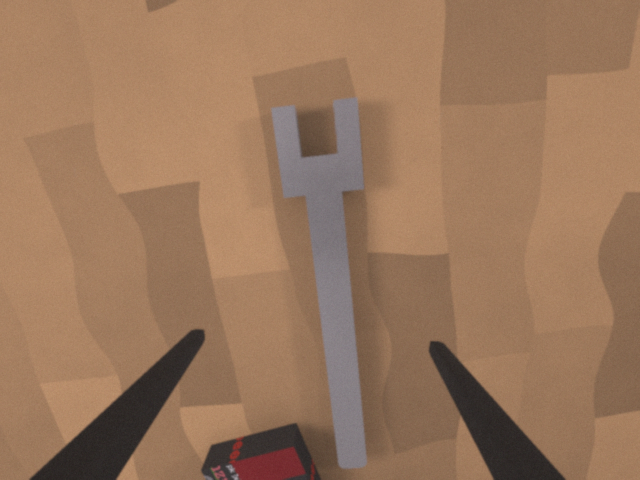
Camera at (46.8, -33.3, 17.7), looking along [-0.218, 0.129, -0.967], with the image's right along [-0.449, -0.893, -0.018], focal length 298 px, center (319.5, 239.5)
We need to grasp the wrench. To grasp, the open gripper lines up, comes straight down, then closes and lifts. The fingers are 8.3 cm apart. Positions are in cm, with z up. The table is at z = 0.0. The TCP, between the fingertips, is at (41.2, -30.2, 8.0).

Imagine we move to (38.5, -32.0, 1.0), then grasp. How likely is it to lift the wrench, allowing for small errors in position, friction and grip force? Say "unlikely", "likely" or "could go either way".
could go either way
